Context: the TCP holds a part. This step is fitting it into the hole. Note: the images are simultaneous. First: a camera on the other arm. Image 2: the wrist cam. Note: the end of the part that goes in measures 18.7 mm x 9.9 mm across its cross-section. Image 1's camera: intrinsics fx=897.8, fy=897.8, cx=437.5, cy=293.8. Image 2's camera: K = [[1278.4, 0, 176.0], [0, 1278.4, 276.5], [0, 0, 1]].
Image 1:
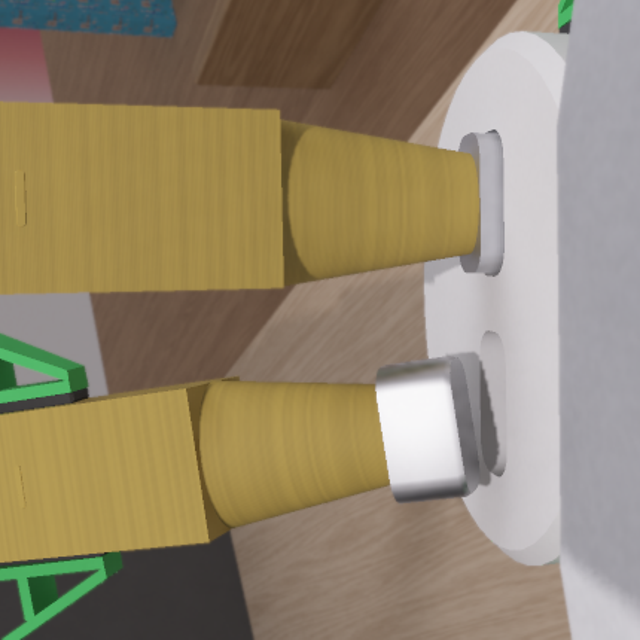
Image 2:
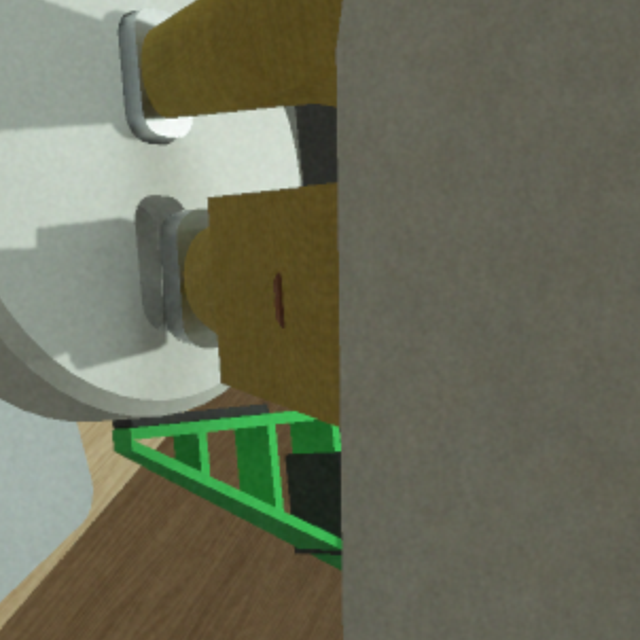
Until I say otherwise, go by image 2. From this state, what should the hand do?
Swing the part's back end 4° up in the image and 30° farther from the camera, pivoting on its tip. Roll it 3° clockwise, as seen from its back end. Shift the part 2.6 mm up in the image and 0.7 mm closer to the camera. Then push it straight in.

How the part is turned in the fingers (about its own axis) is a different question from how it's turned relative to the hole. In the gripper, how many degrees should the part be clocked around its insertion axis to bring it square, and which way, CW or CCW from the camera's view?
3° CW

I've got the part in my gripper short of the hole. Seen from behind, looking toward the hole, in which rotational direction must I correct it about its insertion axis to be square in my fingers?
Clockwise

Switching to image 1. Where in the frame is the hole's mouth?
(492, 403)

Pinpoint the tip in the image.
(465, 424)

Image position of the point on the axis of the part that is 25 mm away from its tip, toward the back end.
(294, 445)

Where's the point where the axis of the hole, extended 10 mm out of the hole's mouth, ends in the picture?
(421, 407)

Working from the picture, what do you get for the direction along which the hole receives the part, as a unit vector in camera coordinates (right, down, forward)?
[0.96, -0.03, 0.27]

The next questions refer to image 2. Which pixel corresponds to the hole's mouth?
(166, 263)

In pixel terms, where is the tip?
(194, 275)

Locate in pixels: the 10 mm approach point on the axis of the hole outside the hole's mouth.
(216, 252)

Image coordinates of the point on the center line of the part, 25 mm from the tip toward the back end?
(250, 281)

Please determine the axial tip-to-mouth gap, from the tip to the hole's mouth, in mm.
4.3

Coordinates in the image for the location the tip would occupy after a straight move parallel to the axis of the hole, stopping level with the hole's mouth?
(173, 280)

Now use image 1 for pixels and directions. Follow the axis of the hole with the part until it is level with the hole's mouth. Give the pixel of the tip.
(495, 422)

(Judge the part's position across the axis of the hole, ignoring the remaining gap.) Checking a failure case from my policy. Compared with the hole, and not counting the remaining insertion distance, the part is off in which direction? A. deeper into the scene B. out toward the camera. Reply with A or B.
B

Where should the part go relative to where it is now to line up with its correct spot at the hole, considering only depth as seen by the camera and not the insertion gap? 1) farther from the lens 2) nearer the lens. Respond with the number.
1
